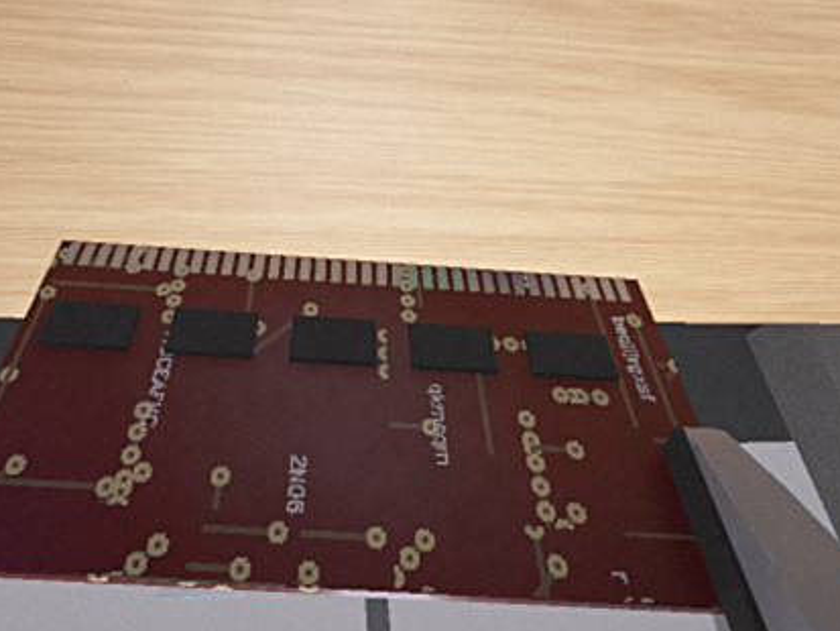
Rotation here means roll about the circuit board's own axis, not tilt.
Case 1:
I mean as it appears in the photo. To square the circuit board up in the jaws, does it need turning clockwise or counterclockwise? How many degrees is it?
4° counterclockwise
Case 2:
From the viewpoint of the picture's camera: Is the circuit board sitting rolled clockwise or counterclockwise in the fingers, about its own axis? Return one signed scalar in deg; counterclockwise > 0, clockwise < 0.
-4
